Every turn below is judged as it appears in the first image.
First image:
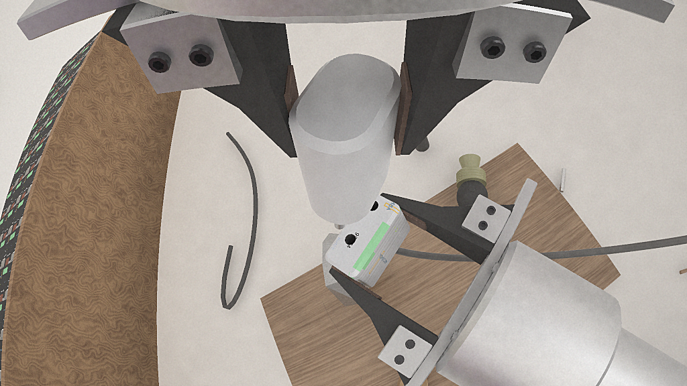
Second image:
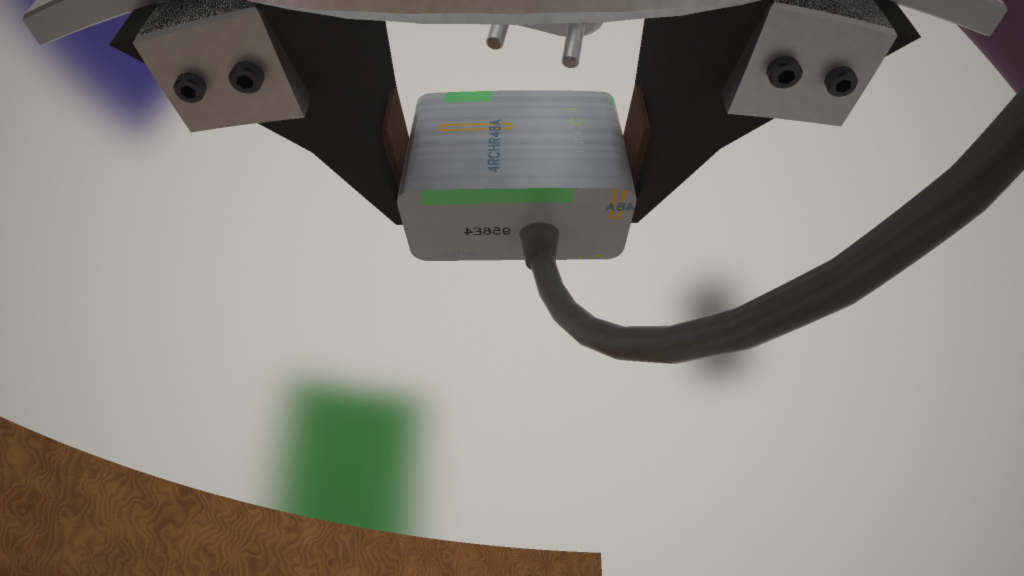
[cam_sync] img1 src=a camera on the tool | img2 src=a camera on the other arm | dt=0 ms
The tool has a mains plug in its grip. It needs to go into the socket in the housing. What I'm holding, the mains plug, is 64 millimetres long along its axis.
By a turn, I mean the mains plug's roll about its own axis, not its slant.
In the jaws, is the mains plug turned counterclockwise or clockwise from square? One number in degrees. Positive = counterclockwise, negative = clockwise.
-26

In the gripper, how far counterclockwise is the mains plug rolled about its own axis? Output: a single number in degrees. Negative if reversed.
-26
